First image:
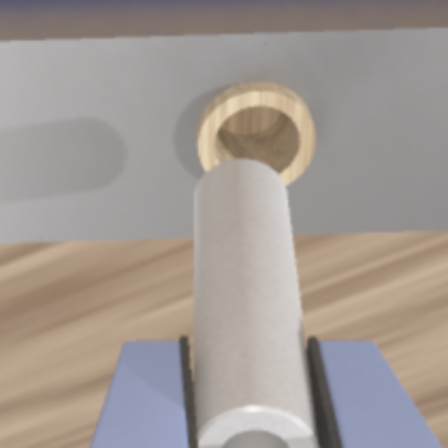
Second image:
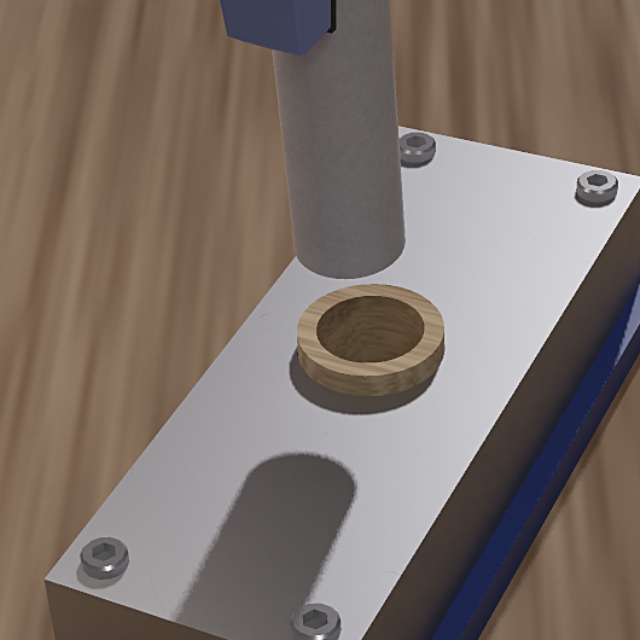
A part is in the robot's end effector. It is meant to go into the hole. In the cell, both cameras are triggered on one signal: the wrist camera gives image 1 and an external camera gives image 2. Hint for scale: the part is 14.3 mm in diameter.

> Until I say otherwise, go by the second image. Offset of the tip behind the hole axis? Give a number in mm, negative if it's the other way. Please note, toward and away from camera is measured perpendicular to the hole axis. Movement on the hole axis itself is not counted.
-4.0

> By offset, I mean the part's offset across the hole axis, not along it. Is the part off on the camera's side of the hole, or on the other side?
the camera's side

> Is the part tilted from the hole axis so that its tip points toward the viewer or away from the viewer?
away

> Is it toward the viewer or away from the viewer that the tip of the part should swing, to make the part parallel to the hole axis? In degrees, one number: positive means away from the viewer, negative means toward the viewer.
-3.6

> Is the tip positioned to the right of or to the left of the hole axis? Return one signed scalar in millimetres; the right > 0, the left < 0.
-2.2

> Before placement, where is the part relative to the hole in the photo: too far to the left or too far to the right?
It's too far to the left.

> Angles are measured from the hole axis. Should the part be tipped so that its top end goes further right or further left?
right

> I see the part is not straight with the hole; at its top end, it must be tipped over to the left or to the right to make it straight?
It must be tipped to the right.
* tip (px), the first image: (240, 198)
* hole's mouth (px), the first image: (257, 144)
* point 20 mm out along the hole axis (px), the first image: (271, 208)
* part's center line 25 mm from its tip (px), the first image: (246, 296)
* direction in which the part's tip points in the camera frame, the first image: [0.07, -0.51, 0.86]
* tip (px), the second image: (349, 242)
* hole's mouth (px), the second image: (370, 328)
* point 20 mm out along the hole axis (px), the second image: (365, 206)
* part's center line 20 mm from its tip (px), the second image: (338, 116)
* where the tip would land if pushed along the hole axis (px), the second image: (354, 348)
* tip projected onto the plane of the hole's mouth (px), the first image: (229, 143)
